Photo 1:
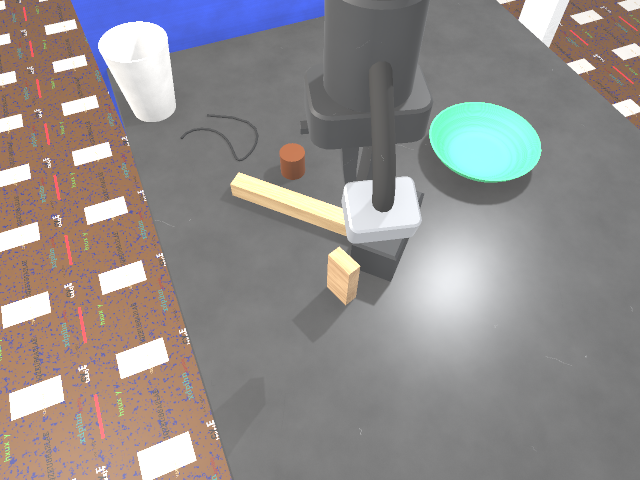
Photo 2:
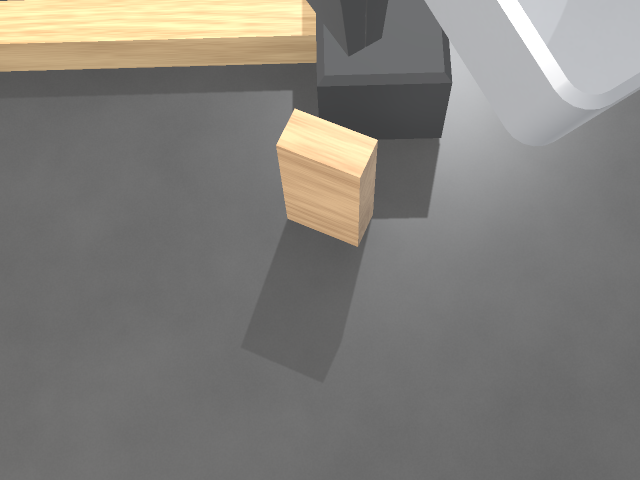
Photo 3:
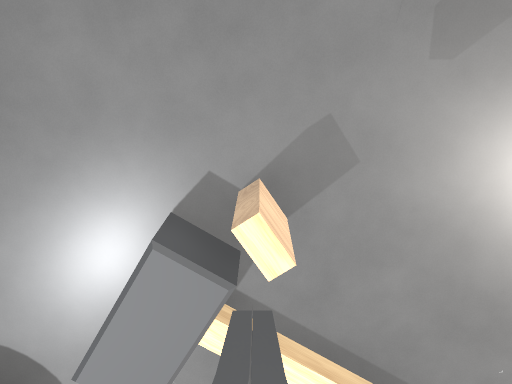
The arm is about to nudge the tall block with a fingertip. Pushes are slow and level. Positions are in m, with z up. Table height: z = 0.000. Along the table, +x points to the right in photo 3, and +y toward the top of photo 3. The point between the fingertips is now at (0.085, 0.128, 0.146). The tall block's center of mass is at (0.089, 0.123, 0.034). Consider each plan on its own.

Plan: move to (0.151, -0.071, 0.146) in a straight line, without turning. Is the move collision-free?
Yes.

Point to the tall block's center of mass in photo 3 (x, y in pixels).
(263, 223)

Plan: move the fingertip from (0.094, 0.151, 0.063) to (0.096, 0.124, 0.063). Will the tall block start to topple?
Yes.
